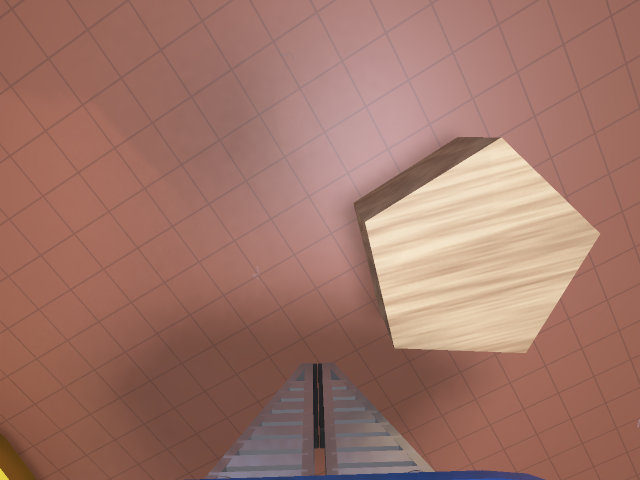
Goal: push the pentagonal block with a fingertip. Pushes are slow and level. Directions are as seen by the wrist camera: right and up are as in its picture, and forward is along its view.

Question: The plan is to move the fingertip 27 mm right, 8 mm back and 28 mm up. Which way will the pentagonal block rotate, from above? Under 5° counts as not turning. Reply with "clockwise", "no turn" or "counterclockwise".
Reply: no turn

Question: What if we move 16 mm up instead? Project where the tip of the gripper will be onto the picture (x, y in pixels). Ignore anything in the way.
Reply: (317, 322)
